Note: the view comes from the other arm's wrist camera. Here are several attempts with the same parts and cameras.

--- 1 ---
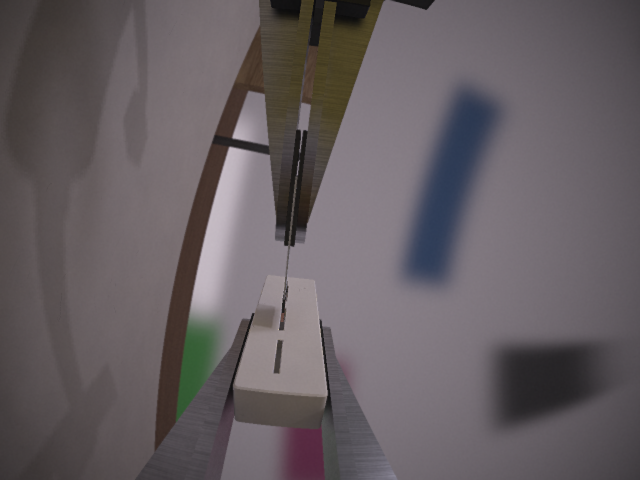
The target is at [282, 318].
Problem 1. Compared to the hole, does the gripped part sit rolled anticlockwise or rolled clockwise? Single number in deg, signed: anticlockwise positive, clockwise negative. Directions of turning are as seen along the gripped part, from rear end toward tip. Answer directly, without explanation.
0
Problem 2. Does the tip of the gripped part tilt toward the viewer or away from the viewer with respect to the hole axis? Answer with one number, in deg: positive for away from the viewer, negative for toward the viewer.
0
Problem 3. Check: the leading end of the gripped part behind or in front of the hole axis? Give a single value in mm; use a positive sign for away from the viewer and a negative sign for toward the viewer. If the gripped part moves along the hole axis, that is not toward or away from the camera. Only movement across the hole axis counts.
0
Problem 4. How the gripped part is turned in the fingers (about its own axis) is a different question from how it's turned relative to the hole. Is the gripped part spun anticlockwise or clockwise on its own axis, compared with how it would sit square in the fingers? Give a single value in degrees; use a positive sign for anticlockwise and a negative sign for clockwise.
0
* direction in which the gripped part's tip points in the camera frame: [-0.12, 0.97, 0.23]
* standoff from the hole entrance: 4 mm

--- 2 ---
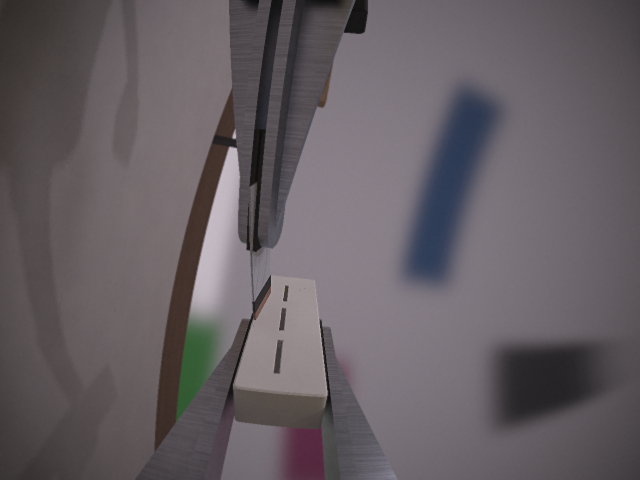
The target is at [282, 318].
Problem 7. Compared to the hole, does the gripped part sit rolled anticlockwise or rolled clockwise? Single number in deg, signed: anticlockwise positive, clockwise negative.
-13
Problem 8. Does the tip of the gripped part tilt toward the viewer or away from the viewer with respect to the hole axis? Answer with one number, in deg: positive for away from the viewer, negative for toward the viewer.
15
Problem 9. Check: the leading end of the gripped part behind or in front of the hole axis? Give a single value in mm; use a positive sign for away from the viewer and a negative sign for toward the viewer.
4
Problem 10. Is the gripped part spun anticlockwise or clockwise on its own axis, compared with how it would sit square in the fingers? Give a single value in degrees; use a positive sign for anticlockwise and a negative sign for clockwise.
0
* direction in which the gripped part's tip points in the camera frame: [-0.07, 0.88, 0.48]
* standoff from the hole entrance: 4 mm

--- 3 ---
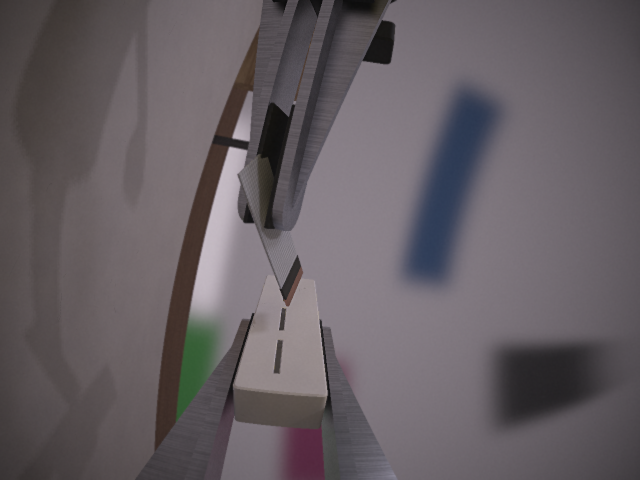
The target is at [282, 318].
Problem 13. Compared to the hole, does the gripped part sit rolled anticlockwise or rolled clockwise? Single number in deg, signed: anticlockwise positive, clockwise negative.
-19
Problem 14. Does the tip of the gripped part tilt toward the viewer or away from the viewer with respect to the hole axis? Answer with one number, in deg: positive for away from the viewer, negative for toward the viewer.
22
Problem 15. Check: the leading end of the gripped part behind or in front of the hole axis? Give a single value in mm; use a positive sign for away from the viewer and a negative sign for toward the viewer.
0
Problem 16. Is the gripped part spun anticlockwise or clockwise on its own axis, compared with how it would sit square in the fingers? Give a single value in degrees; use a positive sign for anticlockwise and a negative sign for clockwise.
5
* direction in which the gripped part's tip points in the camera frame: [0.21, 0.80, 0.57]
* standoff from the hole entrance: 15 mm

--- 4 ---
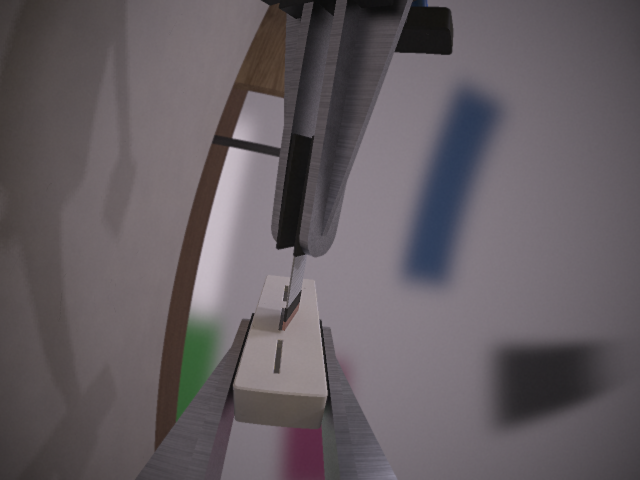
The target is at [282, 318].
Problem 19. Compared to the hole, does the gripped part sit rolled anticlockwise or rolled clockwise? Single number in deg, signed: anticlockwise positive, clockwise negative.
-15
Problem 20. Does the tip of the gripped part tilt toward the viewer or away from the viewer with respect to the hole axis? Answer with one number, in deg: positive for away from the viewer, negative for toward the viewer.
2
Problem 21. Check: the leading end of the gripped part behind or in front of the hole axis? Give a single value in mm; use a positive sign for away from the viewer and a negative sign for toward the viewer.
-3
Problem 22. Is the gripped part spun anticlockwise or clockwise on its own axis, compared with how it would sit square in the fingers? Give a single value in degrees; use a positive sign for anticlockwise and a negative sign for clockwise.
23
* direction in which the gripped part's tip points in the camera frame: [-0.16, 0.95, 0.25]
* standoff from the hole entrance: 2 mm

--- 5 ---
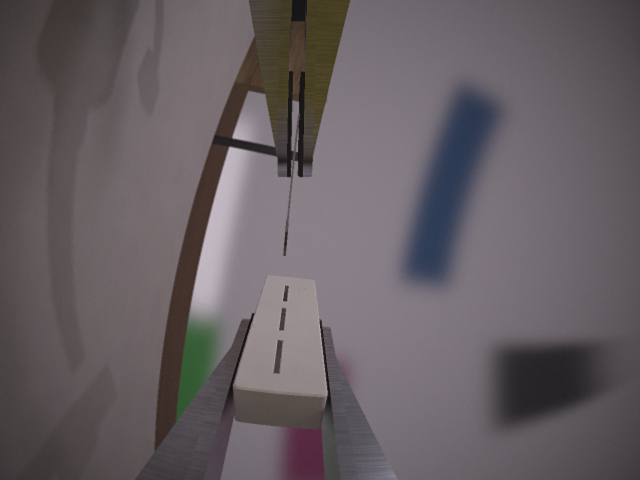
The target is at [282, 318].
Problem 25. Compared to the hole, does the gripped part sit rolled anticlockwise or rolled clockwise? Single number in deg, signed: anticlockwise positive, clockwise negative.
2
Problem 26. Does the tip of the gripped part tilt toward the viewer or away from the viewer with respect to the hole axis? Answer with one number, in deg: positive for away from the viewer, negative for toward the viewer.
6
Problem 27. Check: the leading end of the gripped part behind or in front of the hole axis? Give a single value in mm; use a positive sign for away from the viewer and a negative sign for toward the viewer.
12
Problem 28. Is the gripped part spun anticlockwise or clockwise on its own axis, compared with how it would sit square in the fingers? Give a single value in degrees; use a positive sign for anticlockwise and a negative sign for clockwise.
-1
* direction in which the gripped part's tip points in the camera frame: [-0.12, 0.94, 0.32]
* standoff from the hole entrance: 28 mm

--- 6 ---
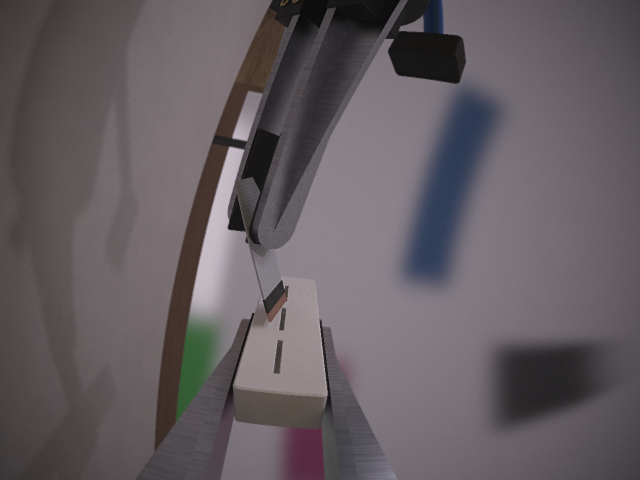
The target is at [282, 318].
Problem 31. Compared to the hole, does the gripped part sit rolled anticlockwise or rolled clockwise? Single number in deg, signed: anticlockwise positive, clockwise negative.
-17
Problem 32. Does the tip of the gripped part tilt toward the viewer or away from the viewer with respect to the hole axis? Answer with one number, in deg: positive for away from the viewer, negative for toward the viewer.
0
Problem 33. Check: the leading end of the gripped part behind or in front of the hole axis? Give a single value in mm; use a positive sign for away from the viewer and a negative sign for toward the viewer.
0
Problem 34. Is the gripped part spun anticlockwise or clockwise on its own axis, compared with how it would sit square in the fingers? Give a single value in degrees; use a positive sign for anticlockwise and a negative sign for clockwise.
33
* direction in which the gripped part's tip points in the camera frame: [0.18, 0.95, 0.24]
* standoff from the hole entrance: 3 mm

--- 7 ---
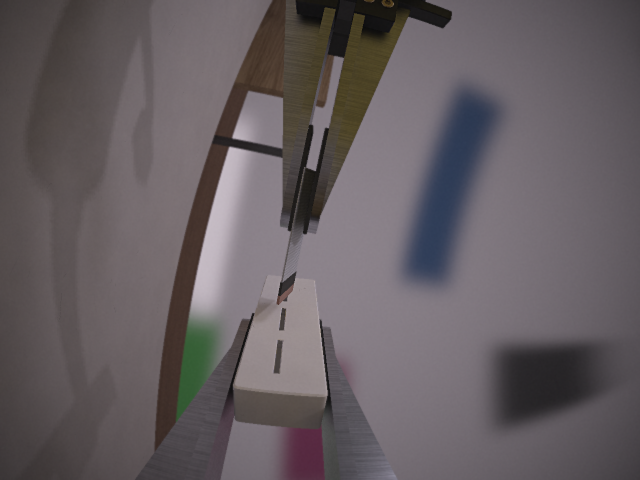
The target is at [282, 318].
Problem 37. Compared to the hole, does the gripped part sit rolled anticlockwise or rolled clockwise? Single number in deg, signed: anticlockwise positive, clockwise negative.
-16
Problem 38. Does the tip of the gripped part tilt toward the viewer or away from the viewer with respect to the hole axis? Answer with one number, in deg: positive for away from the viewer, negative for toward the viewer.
-2
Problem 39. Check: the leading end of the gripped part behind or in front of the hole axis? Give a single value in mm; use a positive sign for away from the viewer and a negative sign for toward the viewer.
7
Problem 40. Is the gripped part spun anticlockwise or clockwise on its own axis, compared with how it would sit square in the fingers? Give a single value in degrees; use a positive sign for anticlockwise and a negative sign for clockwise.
-13
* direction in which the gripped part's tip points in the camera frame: [-0.20, 0.96, 0.18]
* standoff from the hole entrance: 7 mm

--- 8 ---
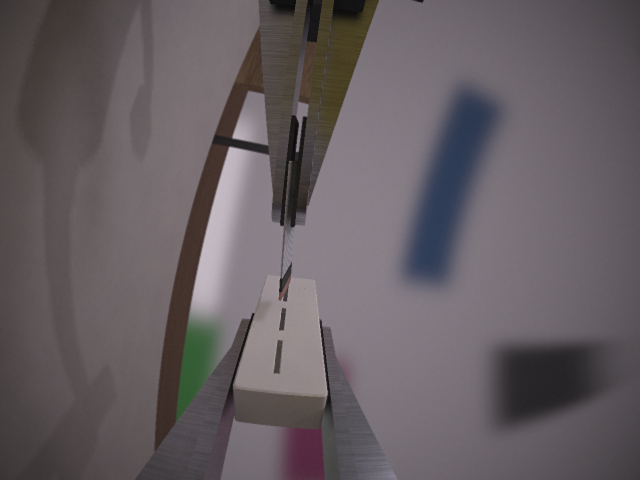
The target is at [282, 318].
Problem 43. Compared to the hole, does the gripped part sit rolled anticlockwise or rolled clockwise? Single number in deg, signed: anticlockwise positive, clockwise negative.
-9
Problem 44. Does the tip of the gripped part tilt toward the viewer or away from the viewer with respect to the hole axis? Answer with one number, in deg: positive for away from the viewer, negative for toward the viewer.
4
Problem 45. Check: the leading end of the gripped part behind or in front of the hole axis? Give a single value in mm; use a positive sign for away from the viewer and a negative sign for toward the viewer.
8
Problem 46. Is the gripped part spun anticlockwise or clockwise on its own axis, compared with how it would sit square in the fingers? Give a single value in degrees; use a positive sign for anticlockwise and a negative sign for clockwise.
-6
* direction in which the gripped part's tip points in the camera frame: [-0.10, 0.95, 0.30]
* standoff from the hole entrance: 10 mm
